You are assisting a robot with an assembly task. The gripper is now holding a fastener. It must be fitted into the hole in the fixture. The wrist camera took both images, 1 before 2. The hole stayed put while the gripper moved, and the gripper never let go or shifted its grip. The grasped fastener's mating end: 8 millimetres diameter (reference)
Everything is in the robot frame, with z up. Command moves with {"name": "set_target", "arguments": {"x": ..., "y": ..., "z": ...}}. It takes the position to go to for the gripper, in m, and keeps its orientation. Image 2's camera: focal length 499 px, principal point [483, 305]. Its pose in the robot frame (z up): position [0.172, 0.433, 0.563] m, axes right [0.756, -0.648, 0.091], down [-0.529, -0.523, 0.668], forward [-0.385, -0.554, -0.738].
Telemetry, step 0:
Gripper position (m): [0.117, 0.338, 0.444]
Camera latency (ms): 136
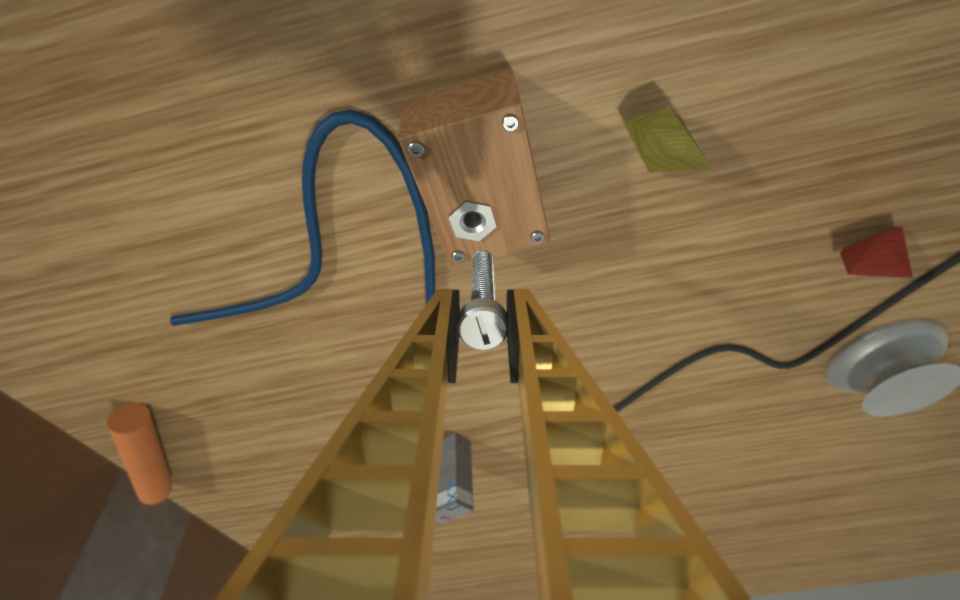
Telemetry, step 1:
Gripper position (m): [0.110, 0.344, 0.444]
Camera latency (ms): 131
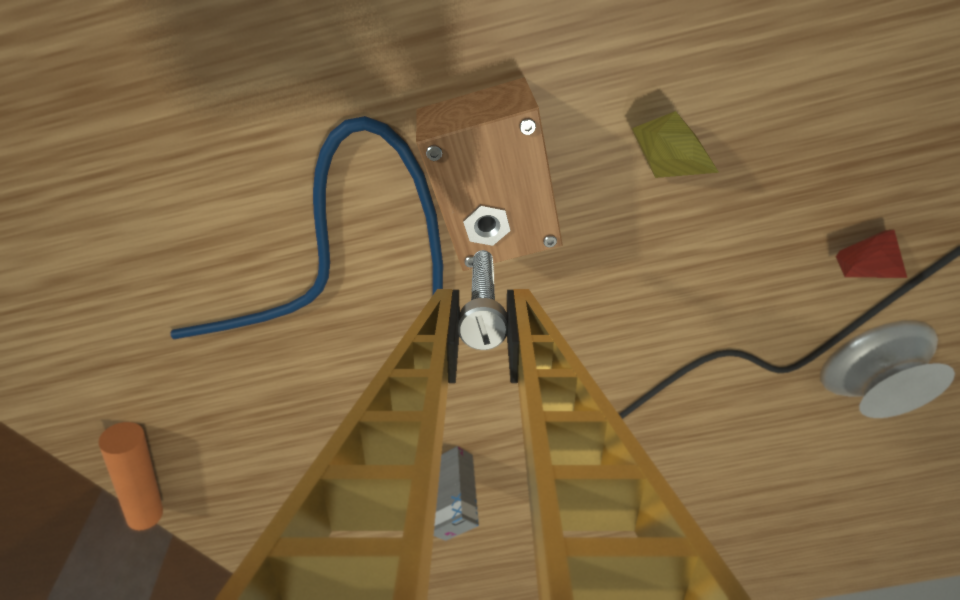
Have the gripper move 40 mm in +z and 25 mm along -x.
{"name": "set_target", "arguments": {"x": 0.085, "y": 0.344, "z": 0.484}}

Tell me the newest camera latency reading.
131 ms

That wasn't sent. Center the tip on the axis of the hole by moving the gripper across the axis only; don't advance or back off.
{"name": "set_target", "arguments": {"x": 0.111, "y": 0.339, "z": 0.444}}
